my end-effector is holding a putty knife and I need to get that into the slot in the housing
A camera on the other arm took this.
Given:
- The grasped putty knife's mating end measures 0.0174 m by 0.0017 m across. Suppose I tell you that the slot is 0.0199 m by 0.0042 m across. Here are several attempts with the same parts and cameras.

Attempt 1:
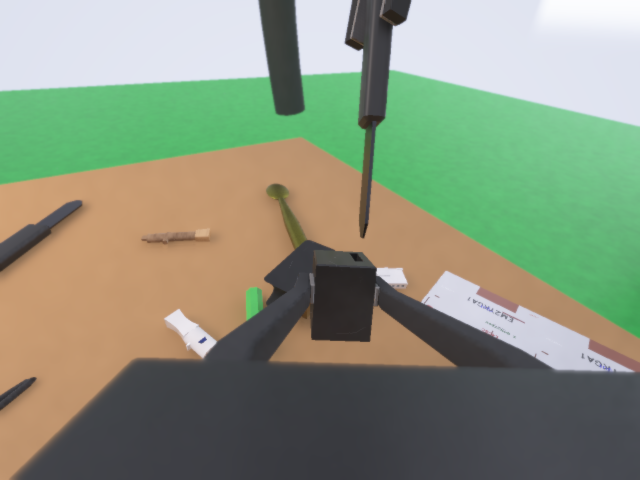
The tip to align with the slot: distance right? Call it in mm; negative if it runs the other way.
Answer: -2
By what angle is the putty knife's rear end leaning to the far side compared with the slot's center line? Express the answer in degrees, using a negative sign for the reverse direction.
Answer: 2
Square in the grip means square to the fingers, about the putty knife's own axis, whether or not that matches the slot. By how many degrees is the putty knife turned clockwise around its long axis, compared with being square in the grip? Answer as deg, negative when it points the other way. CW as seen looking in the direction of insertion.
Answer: 25
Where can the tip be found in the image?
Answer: [362, 237]
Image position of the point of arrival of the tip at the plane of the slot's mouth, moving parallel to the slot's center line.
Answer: [360, 258]
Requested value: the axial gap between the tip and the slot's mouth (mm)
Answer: 11 mm

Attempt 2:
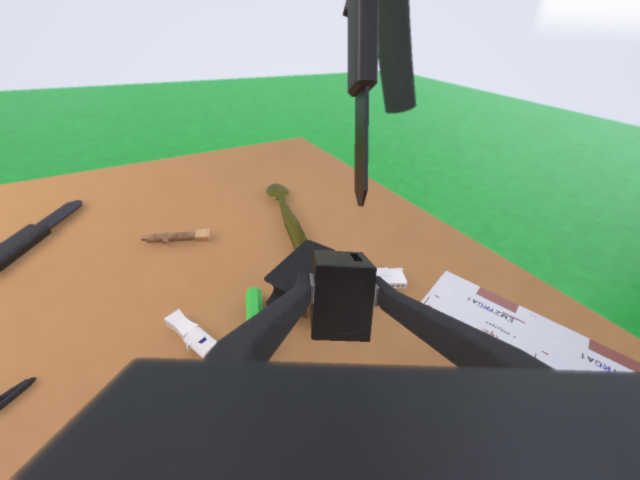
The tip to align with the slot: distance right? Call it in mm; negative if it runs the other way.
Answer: 0
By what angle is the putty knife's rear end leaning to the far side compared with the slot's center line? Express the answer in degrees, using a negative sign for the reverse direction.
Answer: 0
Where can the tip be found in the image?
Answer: [360, 206]
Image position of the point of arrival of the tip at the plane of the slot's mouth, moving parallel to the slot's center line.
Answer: [356, 257]
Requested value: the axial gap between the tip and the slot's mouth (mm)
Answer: 27 mm

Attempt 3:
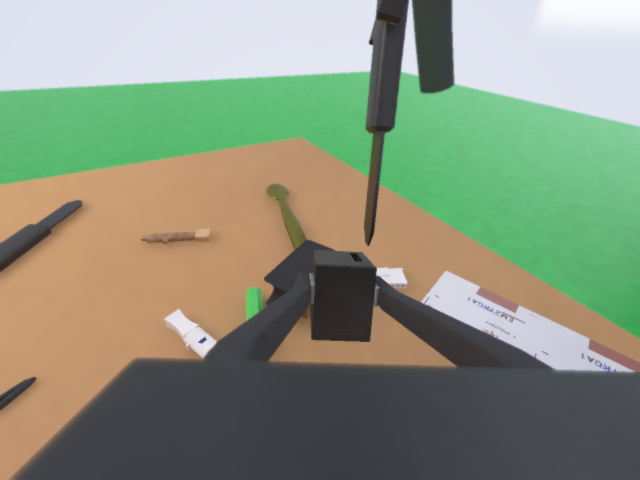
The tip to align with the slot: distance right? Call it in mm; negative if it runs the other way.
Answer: -5
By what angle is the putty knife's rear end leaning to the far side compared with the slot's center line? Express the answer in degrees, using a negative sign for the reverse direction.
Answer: -6
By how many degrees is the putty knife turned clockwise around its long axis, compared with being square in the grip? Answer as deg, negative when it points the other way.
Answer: -5
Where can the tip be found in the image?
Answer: [367, 244]
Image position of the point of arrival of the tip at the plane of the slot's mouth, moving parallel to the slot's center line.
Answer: [365, 257]
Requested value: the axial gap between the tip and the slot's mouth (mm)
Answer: 7 mm

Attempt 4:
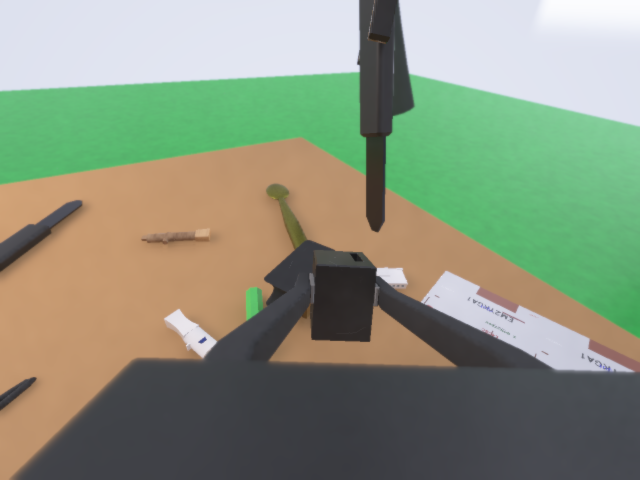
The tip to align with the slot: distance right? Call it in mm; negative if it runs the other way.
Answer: -9
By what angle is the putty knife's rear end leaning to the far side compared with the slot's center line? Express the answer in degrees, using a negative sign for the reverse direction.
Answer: -9
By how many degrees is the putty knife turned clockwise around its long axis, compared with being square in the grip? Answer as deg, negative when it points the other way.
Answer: -21
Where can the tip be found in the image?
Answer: [374, 231]
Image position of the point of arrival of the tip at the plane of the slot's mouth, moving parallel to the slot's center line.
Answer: [373, 248]
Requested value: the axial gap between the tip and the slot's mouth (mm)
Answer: 10 mm

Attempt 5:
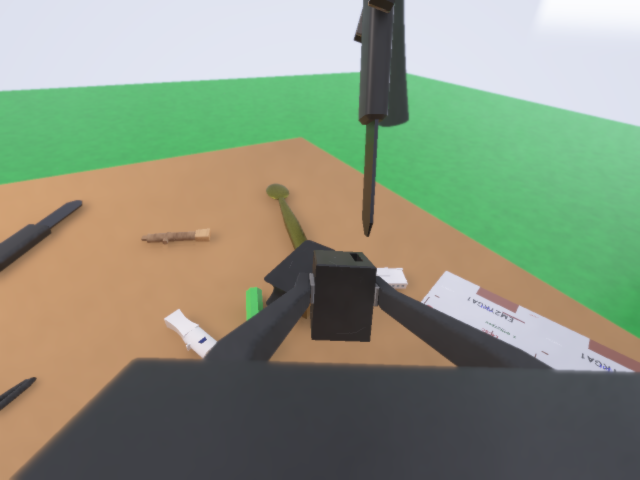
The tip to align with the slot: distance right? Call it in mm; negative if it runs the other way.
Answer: -4
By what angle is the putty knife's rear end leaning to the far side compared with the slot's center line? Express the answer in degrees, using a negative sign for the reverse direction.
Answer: -3
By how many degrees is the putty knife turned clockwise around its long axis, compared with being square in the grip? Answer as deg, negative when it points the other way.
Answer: 0
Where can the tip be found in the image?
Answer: [366, 235]
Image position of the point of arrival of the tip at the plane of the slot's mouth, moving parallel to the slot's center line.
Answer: [364, 258]
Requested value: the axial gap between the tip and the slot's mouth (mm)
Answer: 12 mm

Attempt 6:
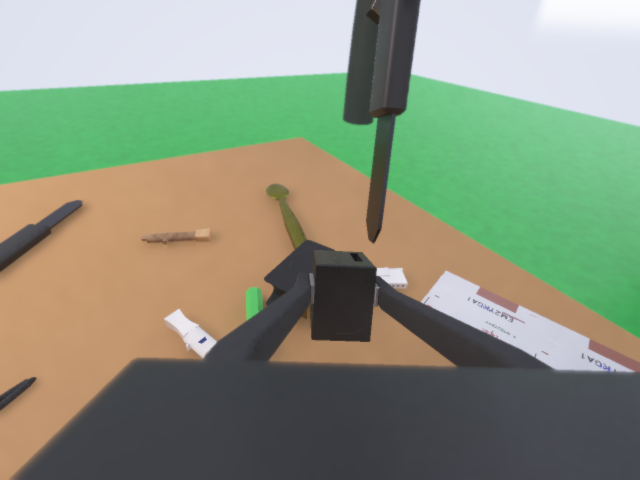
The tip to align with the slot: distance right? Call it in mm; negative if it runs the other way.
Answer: -7
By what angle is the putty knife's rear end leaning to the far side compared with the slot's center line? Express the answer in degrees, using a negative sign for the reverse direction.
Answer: -5
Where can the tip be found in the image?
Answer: [371, 241]
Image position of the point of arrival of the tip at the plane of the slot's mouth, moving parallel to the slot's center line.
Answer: [369, 264]
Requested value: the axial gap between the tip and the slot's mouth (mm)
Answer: 11 mm

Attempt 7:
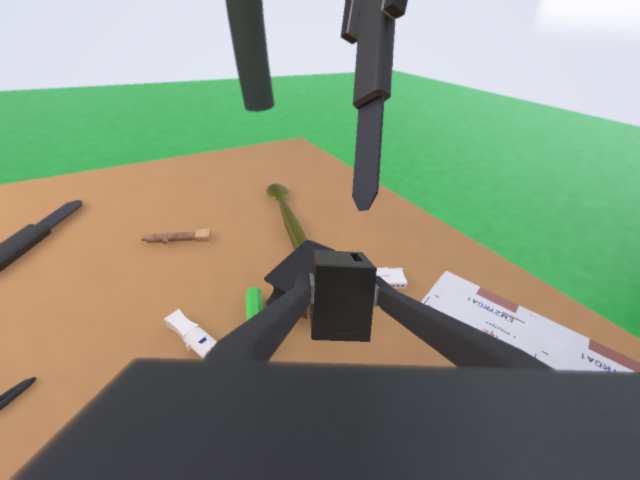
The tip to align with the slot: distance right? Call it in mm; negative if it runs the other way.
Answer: -2
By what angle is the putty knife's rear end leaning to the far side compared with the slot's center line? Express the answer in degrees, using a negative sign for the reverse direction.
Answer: 14
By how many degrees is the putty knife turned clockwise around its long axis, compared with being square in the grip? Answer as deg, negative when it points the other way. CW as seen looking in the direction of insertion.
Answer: 0
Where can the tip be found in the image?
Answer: [363, 210]
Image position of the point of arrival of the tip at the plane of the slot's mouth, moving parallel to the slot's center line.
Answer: [359, 259]
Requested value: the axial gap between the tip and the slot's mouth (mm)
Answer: 25 mm

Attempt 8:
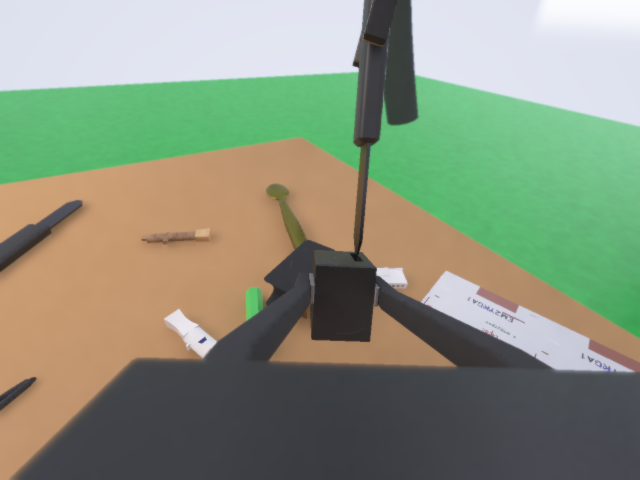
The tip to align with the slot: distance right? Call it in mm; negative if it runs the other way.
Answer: 0
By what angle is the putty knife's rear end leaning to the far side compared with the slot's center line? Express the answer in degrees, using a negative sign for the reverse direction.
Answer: 0
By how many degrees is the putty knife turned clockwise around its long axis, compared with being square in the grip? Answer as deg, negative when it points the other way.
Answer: 0
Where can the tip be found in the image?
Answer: [356, 253]
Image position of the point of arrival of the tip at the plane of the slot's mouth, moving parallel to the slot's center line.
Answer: [356, 257]
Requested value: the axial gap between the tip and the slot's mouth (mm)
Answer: 2 mm
